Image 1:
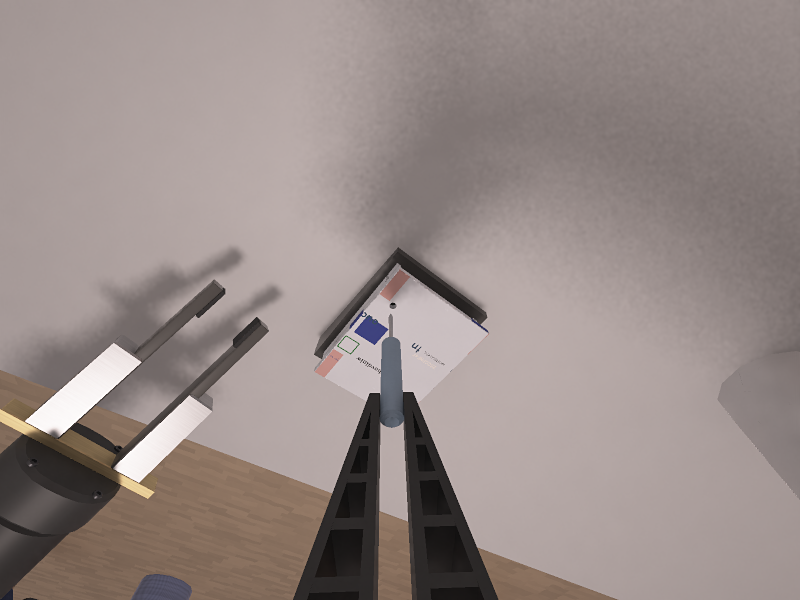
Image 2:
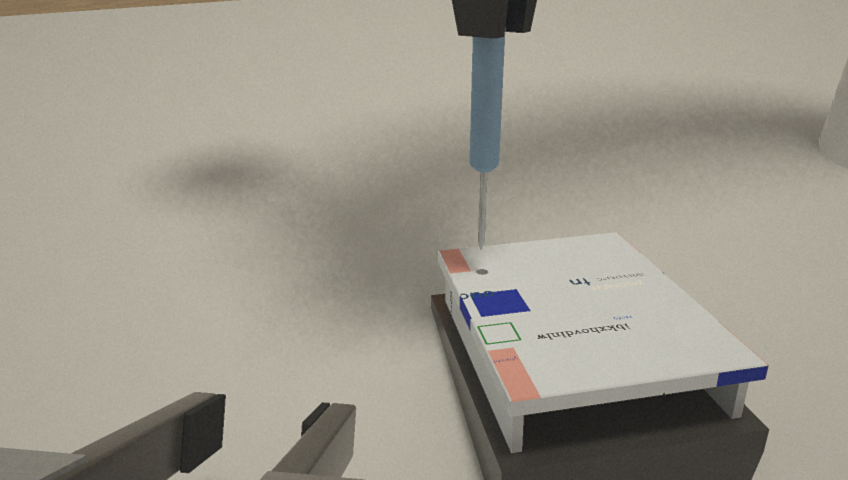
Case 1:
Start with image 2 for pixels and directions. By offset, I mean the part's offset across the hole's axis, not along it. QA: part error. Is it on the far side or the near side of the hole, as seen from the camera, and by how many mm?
Near side, 1.4 mm
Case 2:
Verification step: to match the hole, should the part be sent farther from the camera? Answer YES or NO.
YES
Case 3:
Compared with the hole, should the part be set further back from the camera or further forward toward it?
Further back
